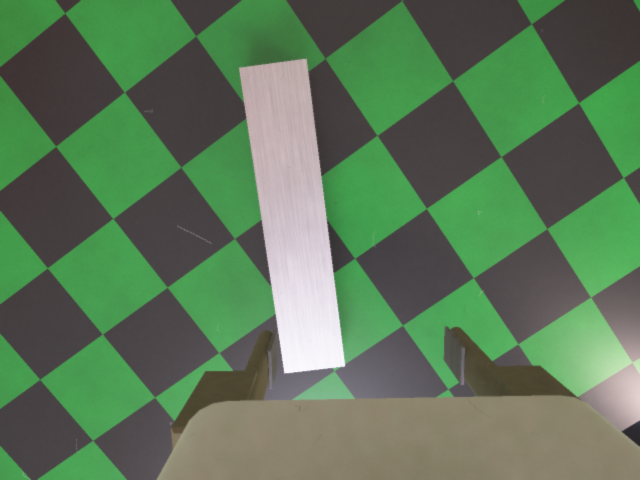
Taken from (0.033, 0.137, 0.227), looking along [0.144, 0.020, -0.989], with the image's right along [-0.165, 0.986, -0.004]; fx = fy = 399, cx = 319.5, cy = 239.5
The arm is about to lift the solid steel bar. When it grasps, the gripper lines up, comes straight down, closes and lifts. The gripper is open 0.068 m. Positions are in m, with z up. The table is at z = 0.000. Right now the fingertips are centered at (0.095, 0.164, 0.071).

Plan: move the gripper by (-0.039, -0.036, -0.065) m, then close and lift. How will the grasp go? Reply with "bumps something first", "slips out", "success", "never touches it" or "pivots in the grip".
success

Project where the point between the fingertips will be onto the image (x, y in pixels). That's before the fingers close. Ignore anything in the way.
(297, 221)

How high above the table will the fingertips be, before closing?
0.006 m

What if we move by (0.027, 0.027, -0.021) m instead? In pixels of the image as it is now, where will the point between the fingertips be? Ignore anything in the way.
(403, 388)
